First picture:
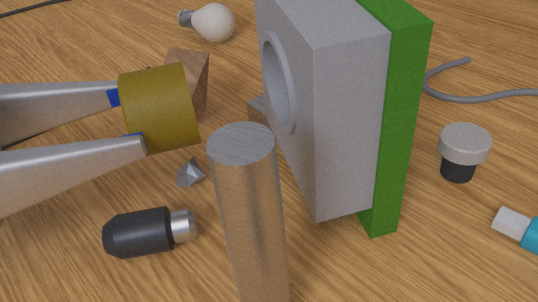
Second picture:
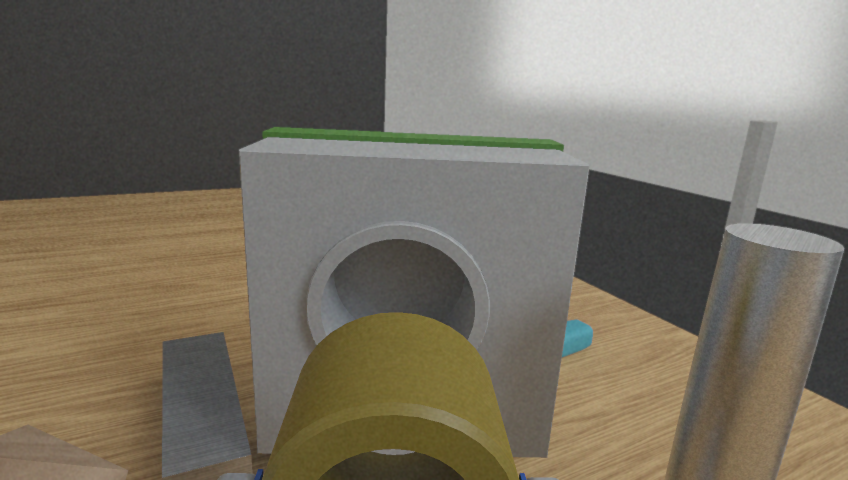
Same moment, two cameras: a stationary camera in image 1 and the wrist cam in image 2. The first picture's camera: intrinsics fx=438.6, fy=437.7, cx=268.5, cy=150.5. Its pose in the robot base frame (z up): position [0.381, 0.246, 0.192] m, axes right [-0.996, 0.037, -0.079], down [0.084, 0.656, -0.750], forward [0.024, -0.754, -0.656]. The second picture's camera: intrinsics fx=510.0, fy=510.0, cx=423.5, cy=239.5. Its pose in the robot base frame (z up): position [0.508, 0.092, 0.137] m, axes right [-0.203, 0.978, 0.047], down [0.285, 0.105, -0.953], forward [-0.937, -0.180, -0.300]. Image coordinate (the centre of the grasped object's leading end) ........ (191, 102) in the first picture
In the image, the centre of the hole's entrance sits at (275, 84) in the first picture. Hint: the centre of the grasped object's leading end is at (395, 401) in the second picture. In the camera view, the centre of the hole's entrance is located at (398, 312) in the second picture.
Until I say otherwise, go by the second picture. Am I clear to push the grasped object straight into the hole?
Yes. It's lined up and straight, so slide it straight in.
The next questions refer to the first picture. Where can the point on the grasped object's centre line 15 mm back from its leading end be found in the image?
(160, 109)
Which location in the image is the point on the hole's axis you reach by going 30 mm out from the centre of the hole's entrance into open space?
(215, 97)
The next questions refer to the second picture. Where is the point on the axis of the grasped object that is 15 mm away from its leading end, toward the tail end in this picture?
(393, 453)
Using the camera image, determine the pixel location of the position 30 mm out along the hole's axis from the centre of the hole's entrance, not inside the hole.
(396, 370)
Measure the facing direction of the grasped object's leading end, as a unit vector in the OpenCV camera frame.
[-0.03, -0.30, 0.95]
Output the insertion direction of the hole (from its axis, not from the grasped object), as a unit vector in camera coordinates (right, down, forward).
[-0.03, -0.30, 0.95]
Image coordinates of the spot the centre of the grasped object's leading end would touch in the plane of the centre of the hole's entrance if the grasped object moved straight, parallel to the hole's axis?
(398, 311)
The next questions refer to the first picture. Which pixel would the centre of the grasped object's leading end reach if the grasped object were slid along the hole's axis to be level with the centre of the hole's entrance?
(275, 84)
